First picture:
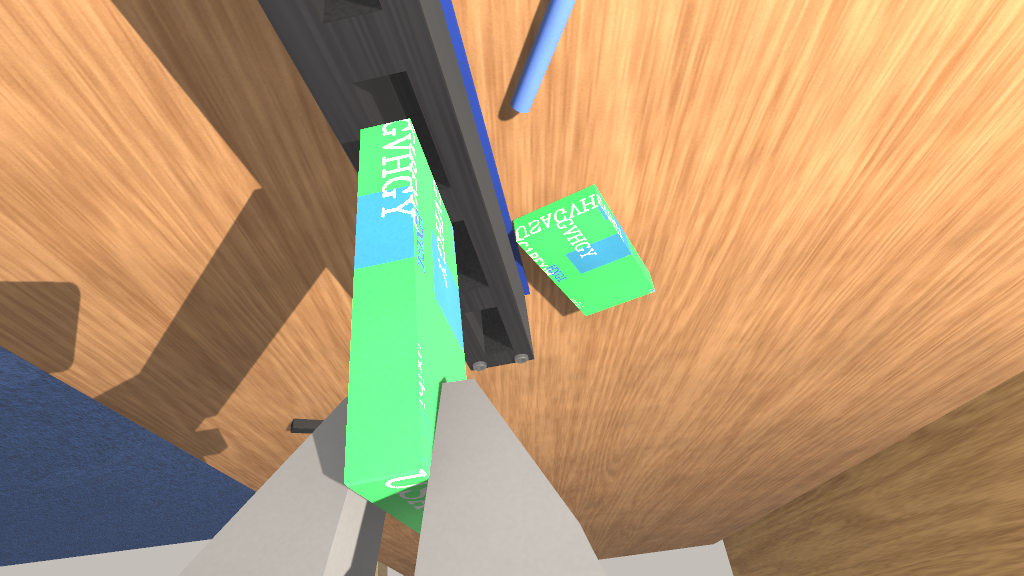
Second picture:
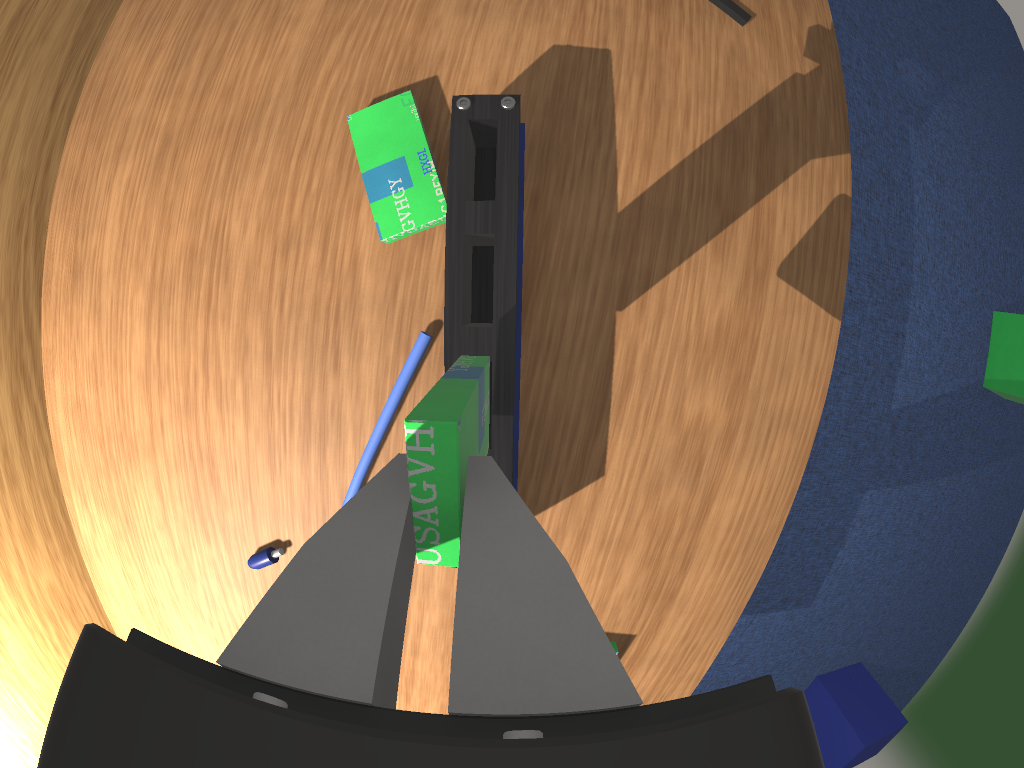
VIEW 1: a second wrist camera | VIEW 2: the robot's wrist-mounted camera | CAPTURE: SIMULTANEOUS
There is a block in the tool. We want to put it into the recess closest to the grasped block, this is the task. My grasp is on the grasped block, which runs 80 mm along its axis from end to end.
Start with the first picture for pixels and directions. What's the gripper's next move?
Swing the block's tail end 3° to the far side, pivoting on its tip. Move the block 1.0 mm left and 4.4 mm to the near side. Then guide it straight in.
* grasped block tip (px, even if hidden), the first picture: [411, 182]
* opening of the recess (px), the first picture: [406, 141]
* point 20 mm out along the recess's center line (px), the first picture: [408, 199]
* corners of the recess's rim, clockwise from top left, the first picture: [351, 83], [406, 70], [451, 188], [407, 197]
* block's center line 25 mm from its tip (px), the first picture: [414, 259]
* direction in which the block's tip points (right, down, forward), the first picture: [-0.13, -0.80, 0.58]
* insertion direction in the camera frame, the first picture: [-0.12, -0.83, 0.54]
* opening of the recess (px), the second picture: [476, 406]
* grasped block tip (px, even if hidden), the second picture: [475, 401]
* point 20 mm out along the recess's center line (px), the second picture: [472, 418]
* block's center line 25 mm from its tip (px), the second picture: [467, 421]
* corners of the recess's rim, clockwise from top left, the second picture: [461, 360], [492, 361], [491, 449], [462, 448]
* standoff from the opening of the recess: 10.2 mm
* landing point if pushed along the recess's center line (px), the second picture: [477, 396]
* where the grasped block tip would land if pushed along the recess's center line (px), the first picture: [411, 154]
